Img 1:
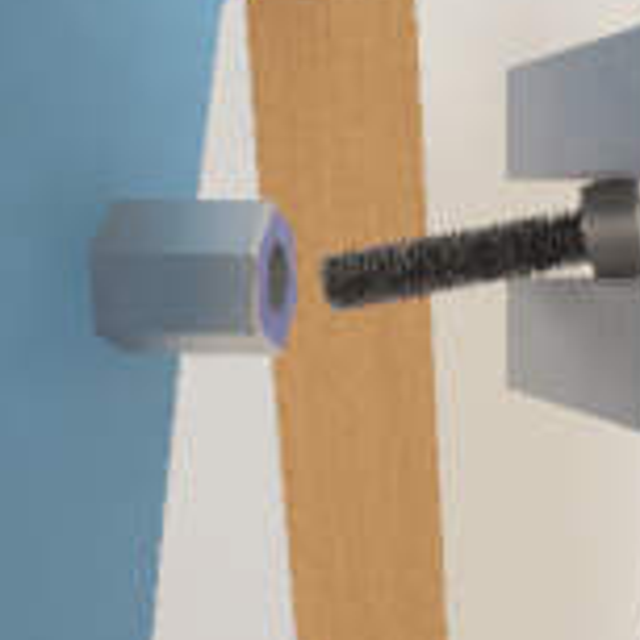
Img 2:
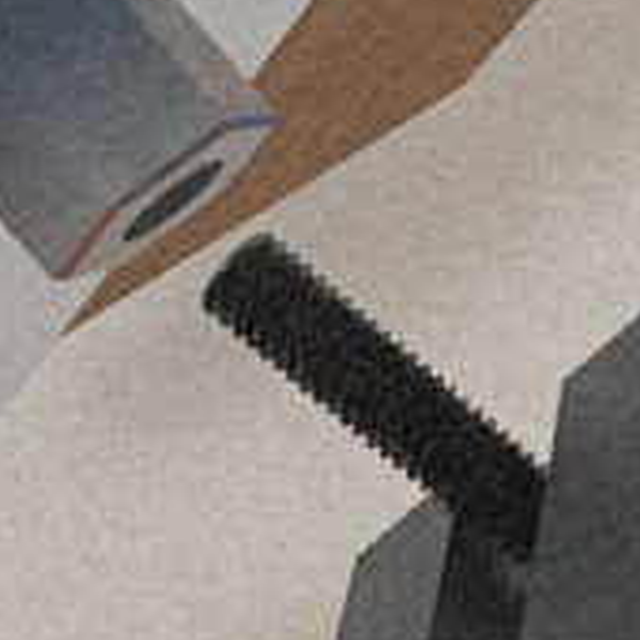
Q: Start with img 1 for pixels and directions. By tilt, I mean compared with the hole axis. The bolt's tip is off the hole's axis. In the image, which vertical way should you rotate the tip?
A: Up
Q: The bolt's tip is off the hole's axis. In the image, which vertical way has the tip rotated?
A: Down
